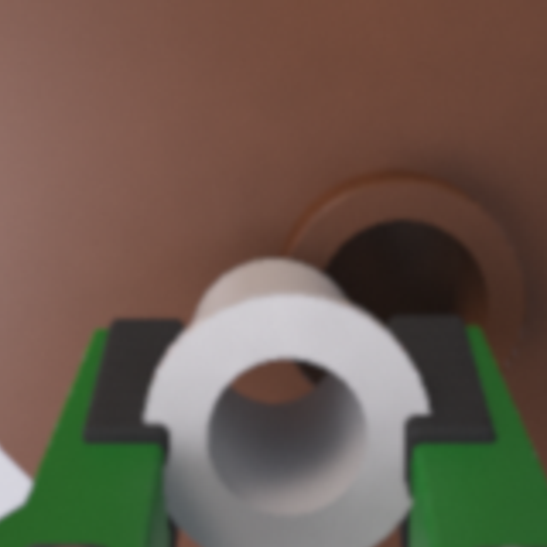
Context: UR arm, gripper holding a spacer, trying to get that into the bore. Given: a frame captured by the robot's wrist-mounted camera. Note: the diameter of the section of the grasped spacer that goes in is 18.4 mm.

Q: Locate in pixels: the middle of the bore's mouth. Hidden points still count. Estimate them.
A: (402,303)
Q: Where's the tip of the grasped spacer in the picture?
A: (274,341)
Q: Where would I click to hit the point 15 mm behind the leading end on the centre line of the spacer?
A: (280,387)
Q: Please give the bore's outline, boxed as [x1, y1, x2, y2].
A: [316, 219, 488, 387]
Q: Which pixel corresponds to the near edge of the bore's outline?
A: (381,221)
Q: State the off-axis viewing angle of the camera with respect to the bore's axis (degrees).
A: 16.2 deg
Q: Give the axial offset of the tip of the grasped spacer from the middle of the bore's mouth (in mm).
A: 2.3 mm
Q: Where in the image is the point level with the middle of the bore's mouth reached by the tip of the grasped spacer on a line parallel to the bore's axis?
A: (273,335)
